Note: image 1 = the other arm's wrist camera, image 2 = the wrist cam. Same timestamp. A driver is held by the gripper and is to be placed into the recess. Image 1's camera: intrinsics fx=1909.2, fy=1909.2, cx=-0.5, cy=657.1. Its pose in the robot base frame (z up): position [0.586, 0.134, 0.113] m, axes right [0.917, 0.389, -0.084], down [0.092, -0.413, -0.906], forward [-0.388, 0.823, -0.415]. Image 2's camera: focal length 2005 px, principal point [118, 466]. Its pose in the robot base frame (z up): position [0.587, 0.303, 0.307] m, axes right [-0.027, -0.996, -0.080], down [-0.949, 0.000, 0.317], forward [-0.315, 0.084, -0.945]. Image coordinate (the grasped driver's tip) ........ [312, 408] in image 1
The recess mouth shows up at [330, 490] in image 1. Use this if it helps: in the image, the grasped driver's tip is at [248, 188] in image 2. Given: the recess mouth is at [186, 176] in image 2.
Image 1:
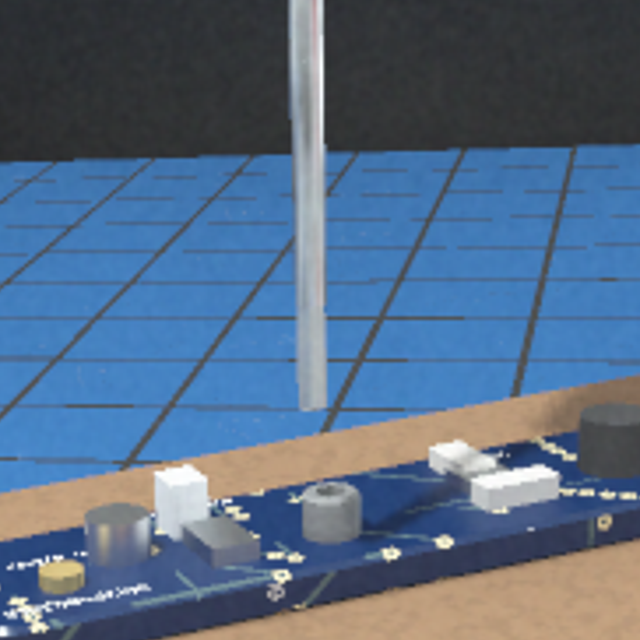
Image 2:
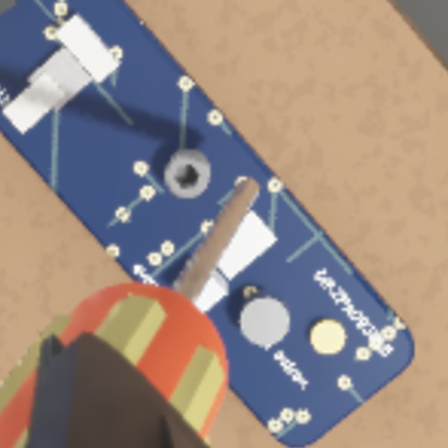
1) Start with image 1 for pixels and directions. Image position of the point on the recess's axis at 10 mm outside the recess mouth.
[329, 397]

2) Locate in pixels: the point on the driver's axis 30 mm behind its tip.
[306, 85]

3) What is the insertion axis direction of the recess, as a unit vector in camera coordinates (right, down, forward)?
[0.08, 0.91, 0.41]

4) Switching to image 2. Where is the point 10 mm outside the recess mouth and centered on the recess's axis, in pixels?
[183, 190]

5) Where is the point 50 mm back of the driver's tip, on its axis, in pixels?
[184, 293]

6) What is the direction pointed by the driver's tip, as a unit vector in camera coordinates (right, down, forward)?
[0.19, -0.34, 0.92]

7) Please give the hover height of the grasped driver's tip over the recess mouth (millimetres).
11.5 mm

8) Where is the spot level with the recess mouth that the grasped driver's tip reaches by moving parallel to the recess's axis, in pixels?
[250, 172]

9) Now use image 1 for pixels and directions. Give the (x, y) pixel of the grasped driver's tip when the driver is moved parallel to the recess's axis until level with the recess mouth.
[314, 519]

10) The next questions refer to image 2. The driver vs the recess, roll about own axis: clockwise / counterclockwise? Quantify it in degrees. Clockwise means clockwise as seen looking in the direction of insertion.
Can't tell exactly from this view: somewhere between 19° clockwise and 13° counterclockwise. I'd look again from closer, or from another side.

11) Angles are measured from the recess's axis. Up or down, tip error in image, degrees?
Up 2°

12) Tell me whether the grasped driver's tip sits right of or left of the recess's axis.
right

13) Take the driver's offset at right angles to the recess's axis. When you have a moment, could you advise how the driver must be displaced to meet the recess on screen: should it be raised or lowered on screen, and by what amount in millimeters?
Lowered, 0.7 mm

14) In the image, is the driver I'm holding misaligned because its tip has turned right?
Yes

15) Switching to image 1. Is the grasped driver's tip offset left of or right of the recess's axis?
left
